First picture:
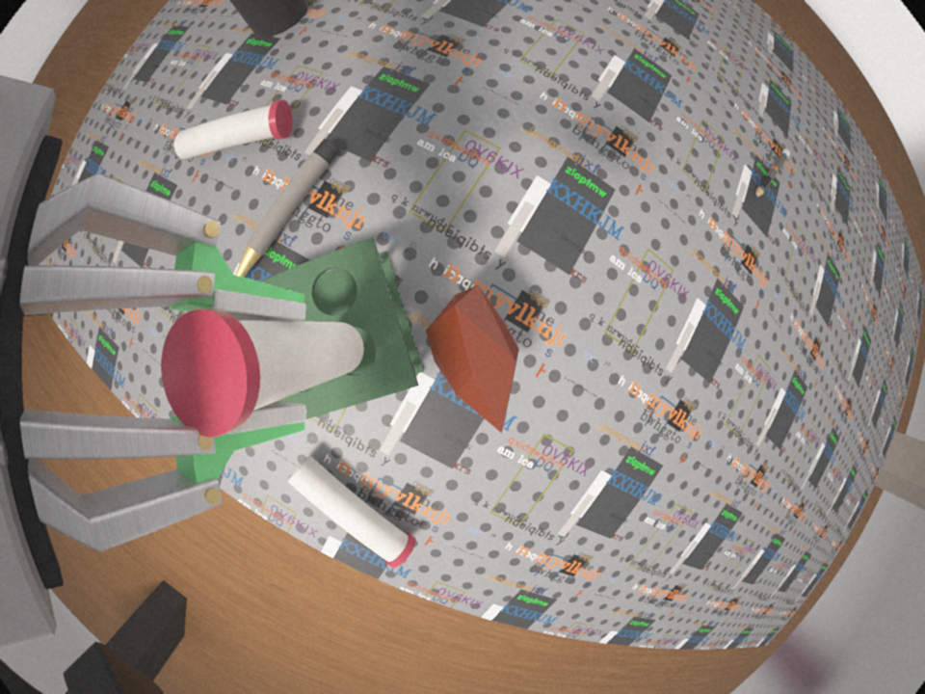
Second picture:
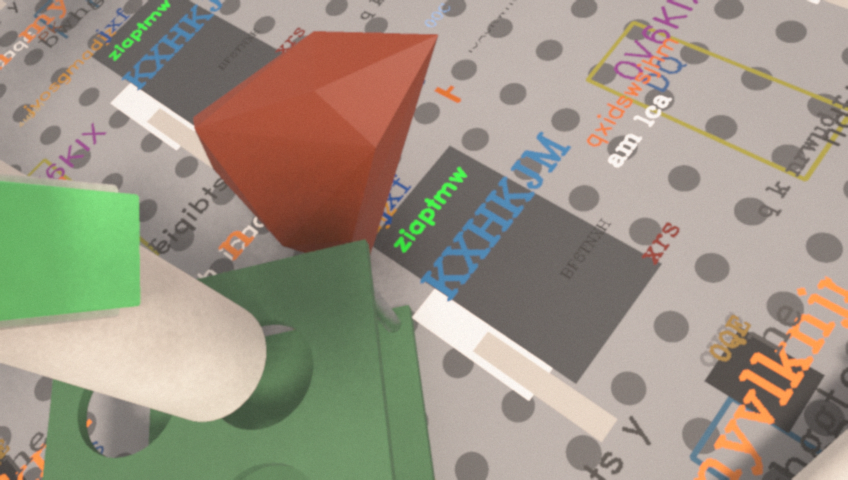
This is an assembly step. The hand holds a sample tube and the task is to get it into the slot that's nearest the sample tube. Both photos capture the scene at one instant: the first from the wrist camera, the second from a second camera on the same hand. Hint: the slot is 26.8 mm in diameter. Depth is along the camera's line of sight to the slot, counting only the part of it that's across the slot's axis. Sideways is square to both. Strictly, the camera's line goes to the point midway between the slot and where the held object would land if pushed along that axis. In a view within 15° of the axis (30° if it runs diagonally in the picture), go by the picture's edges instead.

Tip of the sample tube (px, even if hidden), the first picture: [339, 348]
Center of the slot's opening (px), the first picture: [352, 351]
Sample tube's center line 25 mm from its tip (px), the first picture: [320, 351]
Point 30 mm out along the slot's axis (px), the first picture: [335, 358]
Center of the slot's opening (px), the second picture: [259, 373]
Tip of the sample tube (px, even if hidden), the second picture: [213, 361]
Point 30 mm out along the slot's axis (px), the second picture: [198, 330]
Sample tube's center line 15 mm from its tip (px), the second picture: [174, 344]
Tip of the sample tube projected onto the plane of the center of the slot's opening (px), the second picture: [244, 381]
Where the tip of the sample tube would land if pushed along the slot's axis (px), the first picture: [348, 345]
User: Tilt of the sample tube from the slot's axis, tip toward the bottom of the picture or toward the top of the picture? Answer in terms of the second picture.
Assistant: Up
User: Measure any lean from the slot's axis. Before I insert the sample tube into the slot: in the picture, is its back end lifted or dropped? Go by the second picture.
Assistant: Dropped
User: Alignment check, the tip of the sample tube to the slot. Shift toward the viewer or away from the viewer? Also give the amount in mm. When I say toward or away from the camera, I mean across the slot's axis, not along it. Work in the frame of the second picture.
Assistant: Toward, 2 mm
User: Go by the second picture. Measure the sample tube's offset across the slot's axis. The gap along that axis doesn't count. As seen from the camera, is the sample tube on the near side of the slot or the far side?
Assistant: far
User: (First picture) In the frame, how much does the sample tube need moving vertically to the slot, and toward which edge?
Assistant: 4 mm, toward the bottom edge
